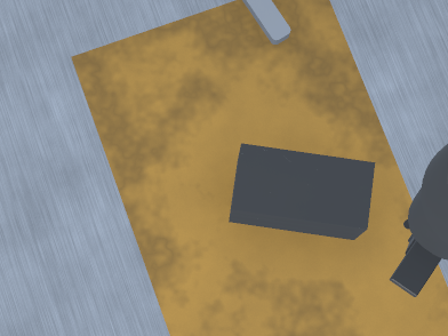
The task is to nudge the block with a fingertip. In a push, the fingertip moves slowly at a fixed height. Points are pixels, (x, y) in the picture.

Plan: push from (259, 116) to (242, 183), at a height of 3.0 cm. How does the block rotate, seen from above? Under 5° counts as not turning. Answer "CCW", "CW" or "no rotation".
CCW
